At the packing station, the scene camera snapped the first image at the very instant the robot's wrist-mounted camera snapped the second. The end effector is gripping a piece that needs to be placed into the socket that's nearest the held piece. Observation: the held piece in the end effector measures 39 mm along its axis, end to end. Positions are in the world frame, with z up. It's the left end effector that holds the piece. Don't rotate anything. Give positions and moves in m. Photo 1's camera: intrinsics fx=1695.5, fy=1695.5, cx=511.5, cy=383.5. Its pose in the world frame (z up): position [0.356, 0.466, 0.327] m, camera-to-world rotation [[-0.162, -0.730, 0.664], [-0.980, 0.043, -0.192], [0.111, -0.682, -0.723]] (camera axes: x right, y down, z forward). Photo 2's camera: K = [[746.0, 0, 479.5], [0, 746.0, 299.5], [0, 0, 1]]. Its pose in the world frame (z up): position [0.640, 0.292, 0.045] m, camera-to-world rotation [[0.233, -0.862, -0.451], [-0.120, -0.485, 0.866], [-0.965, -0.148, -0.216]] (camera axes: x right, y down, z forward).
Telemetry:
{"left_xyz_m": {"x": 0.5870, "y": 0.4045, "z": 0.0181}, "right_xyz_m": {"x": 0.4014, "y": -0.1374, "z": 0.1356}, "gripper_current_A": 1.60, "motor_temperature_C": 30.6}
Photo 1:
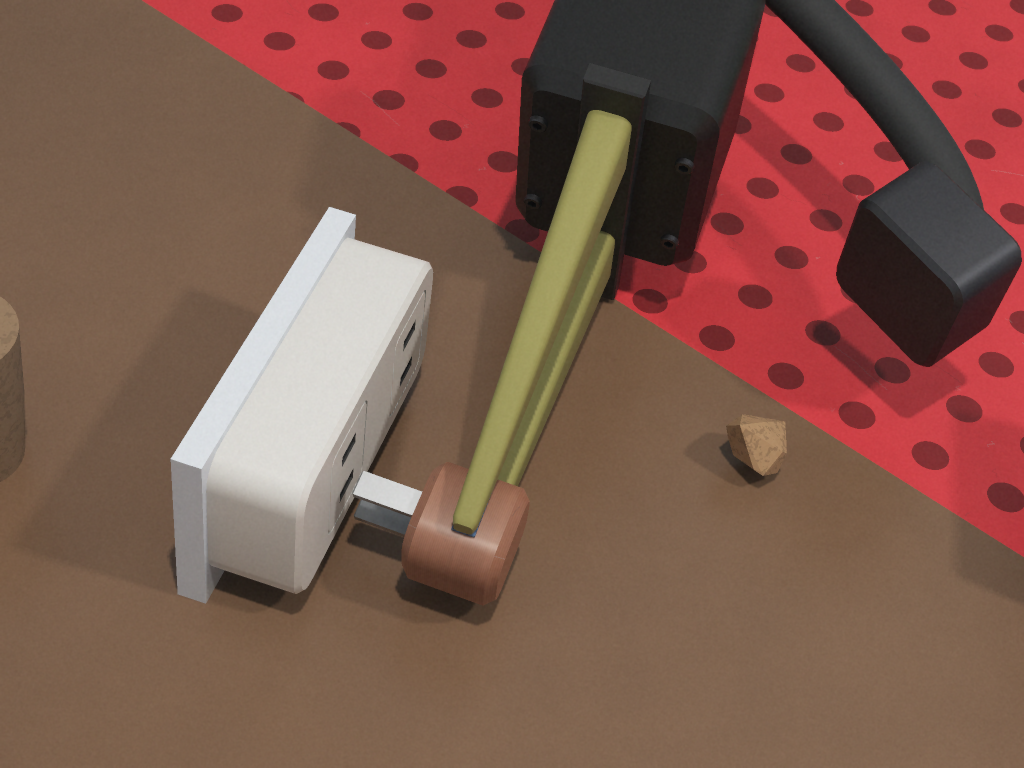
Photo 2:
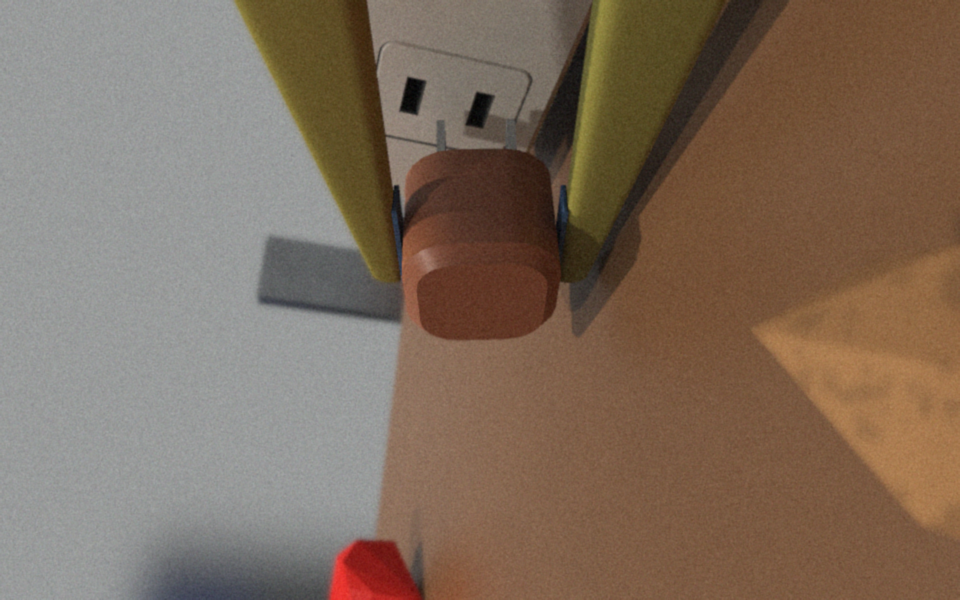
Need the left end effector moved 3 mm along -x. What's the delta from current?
{"x": -0.0030, "y": 0.0000, "z": 0.0000}
